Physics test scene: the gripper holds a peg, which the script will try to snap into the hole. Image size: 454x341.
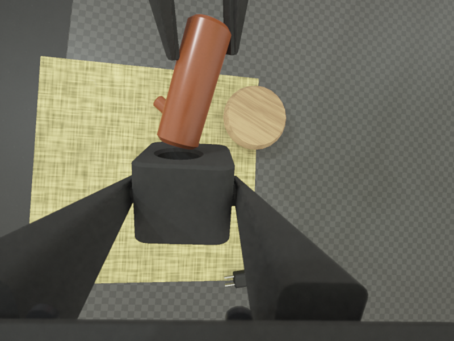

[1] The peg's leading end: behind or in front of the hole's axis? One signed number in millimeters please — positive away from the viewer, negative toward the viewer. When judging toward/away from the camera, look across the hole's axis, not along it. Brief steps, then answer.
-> Leading end at [176, 144], hole at [179, 153]
Gap along the axis ≈ 4.5 mm
Pushed straight in, it lands at [176, 152]
Its miss has a component of 0.4 px away from the viewer
Scale that way ≈ 0.48 px/mm
Offset = 0.4 / 0.48 = 0.8 mm
=> 0.8
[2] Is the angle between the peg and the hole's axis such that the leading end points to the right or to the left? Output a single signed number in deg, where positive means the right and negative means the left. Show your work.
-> Leading end at [176, 144]
50 mm back along its center line: [205, 41]
If it were straight, that would be at [177, 33]
The difference has a component of 28.5 px to the right
At about 2.21 px/mm, that's 28.5 / 2.21 = 12.9 mm
Its rear end leans asin(12.9 / 50) = 15° that way, so its leading end points to the left
=> -15
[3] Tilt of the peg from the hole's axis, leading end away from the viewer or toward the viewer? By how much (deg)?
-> toward, 4°
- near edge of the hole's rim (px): [179, 158]
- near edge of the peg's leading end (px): [176, 146]
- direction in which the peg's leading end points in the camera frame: [-0.30, 0.94, 0.18]
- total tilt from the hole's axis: 15°
